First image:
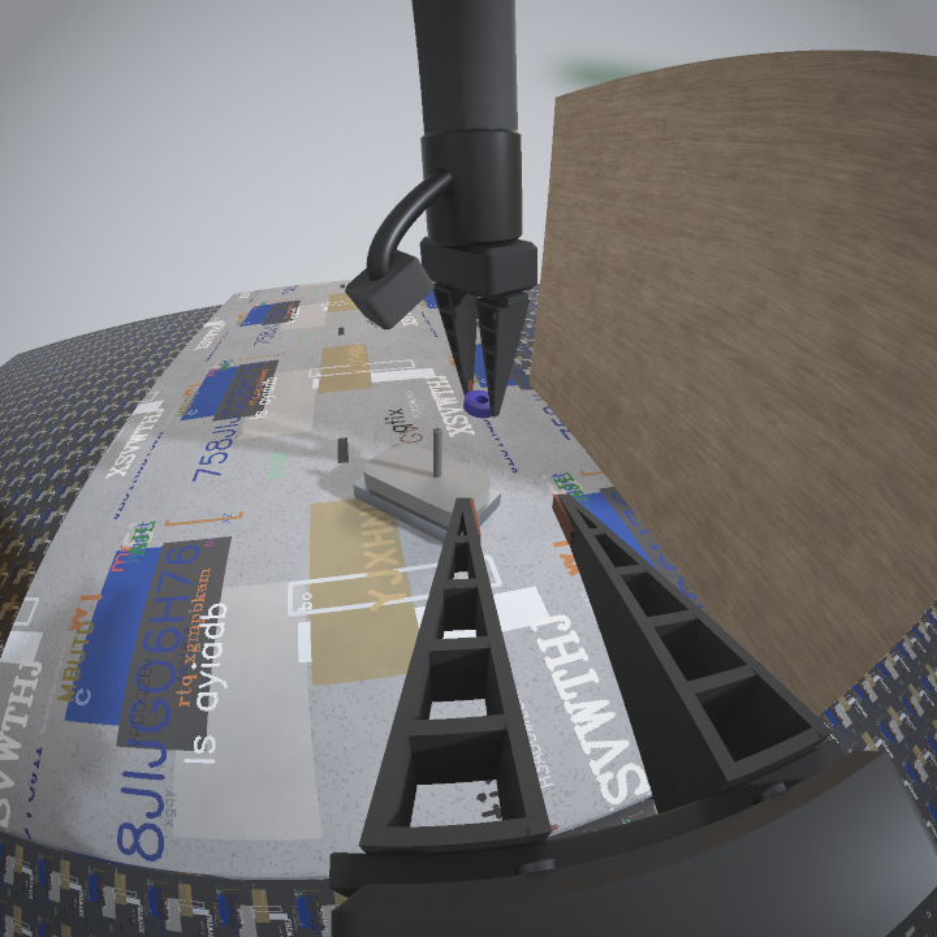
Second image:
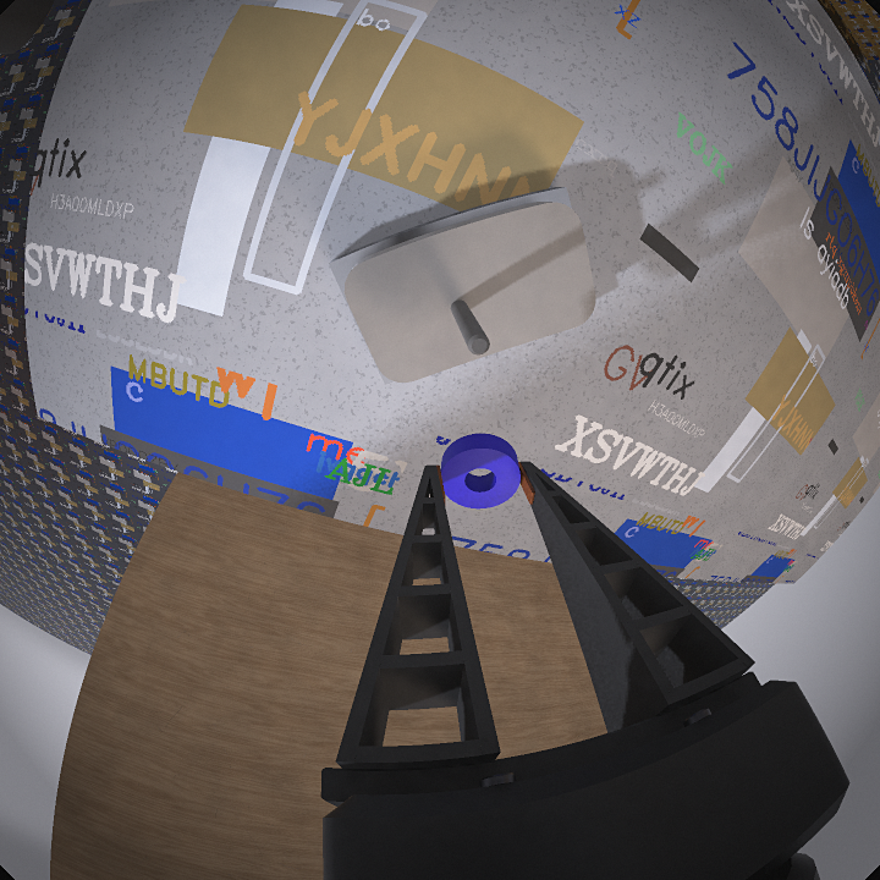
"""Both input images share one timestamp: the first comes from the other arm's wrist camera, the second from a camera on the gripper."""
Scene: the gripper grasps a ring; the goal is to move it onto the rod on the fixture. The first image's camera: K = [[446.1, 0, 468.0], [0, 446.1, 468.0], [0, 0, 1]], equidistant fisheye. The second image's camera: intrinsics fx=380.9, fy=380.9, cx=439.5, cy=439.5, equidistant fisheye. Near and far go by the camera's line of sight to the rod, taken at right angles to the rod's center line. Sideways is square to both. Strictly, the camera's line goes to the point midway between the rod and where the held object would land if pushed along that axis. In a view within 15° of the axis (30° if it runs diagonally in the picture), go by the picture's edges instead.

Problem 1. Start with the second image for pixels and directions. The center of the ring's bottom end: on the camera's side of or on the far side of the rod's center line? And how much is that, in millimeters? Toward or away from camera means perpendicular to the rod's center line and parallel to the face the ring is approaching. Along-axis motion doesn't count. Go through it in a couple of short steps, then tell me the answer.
The second image: leading end at [479, 464], rod at [479, 345]
The first image: leading end at [480, 408], rod at [437, 429]
Let g be the gap along the axis, d the offset away from the second image's camera, and s the offset to the right in the second image
s ≈ -13.4 mm
In the second image it looks 37.2 mm out along the axis: 0.41 g + 0.9 d + 0.13 s = 37.2
In the first image it looks 17.2 mm out along the axis: 0.86 g + 0.42 d + 0.28 s = 17.2
Solving: g = 4.2 mm, d = 41.4 mm
Answer: Far side, 41.4 mm
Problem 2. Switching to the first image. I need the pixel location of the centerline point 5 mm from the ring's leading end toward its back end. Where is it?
[481, 403]
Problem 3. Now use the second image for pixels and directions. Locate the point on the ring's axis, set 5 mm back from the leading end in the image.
[480, 473]
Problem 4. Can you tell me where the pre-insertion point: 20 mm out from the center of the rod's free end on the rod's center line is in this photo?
[494, 373]
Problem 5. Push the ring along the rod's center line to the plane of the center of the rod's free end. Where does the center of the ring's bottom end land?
[477, 457]
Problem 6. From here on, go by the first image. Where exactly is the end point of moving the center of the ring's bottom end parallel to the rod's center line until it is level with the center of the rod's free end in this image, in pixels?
[479, 412]
